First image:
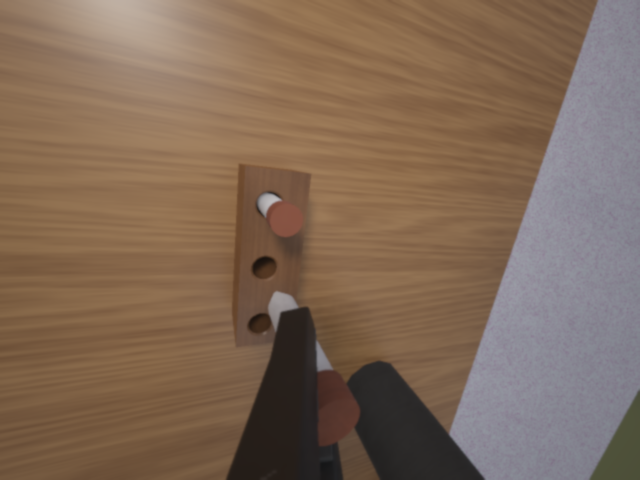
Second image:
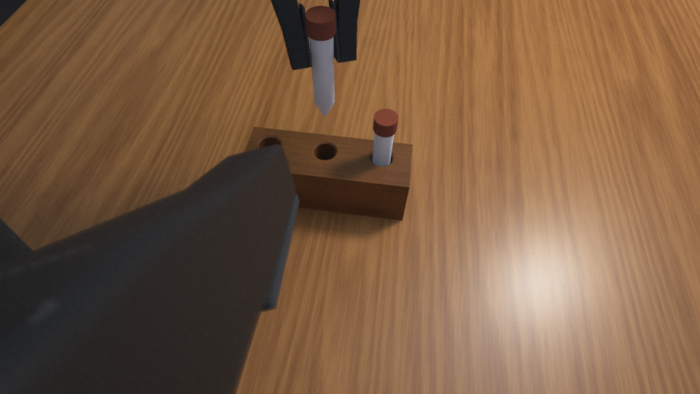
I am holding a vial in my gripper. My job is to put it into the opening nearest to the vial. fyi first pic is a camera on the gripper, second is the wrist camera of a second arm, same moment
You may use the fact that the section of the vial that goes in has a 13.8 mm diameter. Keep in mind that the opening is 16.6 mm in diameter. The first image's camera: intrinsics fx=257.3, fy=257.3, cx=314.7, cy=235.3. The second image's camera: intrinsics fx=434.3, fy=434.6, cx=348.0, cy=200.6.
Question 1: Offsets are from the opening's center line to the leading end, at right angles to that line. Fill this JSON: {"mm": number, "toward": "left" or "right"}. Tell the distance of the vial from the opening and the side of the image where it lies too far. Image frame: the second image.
{"mm": 1.3, "toward": "right"}
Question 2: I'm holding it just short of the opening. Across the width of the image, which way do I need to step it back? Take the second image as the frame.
To the left.
